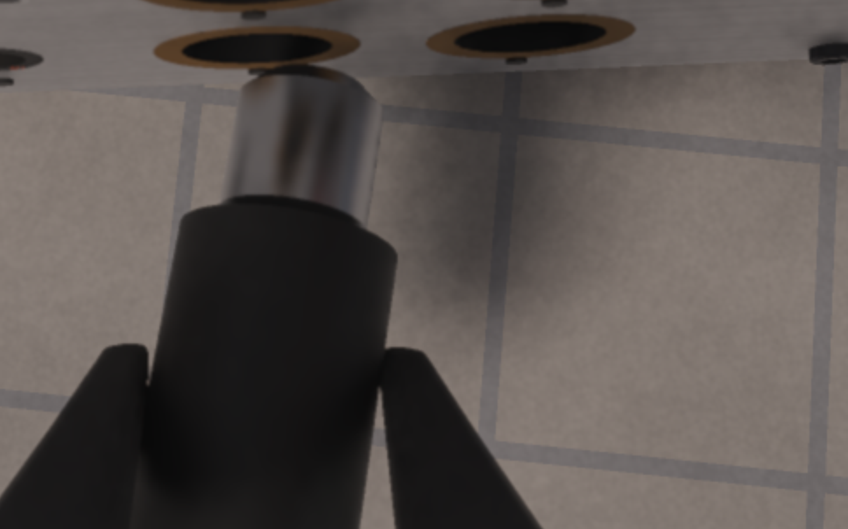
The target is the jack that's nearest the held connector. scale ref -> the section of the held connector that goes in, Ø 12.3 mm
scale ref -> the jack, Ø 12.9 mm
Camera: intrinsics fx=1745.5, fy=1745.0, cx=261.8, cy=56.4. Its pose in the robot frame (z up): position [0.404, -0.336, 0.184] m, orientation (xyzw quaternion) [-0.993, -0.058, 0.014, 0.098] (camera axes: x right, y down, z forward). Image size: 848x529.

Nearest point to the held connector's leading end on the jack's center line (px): (258,87)
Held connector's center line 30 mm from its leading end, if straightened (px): (331,449)
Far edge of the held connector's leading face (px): (312,103)
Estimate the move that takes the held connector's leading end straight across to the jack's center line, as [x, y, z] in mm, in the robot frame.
[-4.7, -0.7, -0.2]
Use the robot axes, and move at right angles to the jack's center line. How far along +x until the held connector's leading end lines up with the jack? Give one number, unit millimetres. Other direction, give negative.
-5
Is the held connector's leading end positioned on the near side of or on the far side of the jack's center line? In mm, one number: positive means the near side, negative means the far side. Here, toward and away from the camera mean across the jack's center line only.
0
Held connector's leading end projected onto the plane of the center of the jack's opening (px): (312,45)
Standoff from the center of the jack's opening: 3 mm
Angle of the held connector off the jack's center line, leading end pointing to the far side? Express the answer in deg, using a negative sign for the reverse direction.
12
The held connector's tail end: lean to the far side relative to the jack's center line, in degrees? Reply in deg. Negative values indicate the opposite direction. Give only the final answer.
-12
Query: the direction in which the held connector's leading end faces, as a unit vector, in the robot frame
[0.05, 0.98, -0.20]
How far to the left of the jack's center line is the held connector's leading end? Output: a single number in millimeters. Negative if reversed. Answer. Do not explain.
-5
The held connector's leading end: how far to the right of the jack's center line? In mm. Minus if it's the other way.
5
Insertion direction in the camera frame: [-0.04, -0.98, 0.20]
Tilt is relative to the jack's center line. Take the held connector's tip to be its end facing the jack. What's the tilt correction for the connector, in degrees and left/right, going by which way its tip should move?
11° left
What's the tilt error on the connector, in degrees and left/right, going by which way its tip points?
11° right
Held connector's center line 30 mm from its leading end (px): (255,437)
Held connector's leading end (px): (314,85)
